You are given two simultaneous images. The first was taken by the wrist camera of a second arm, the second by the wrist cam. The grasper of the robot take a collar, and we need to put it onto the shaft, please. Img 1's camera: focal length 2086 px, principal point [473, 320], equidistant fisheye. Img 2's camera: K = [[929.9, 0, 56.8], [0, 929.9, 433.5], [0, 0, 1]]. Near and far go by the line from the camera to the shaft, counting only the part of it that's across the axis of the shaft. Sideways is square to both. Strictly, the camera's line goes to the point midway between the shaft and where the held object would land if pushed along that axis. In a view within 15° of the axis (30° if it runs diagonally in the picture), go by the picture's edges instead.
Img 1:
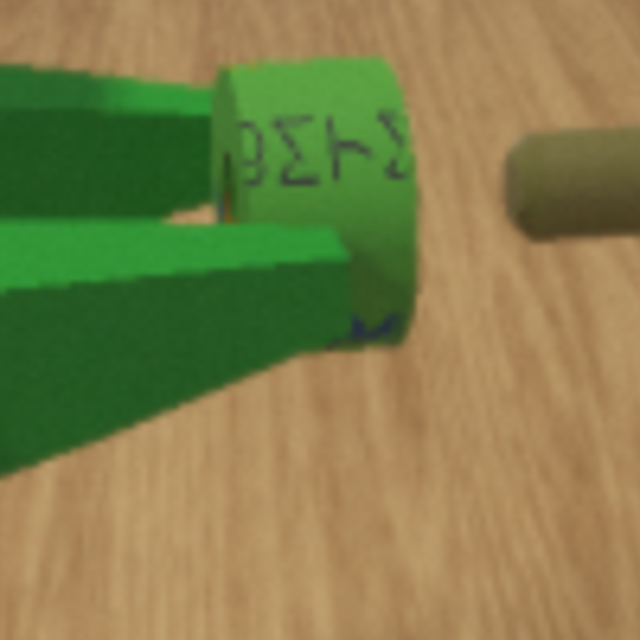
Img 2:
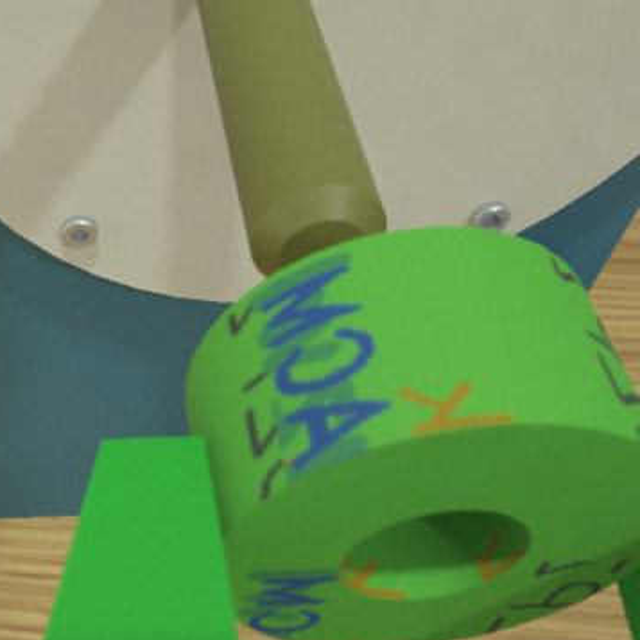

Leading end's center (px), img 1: [388, 201]
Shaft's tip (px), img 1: [511, 188]
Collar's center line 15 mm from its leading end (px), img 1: [241, 211]
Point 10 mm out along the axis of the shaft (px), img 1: [416, 194]
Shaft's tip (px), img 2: [322, 255]
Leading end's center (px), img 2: [377, 372]
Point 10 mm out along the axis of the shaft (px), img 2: [346, 342]
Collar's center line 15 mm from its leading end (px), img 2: [428, 543]
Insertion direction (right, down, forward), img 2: [-0.02, -0.80, 0.60]
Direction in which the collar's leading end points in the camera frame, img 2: [-0.02, -0.80, 0.60]
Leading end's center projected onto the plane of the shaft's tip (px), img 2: [342, 253]
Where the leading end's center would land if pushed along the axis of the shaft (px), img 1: [515, 193]

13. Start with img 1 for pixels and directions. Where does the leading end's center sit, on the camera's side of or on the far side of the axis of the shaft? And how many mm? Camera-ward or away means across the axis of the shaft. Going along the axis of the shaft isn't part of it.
Camera's side, 1.6 mm

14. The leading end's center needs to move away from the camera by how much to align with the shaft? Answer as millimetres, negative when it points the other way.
1.6
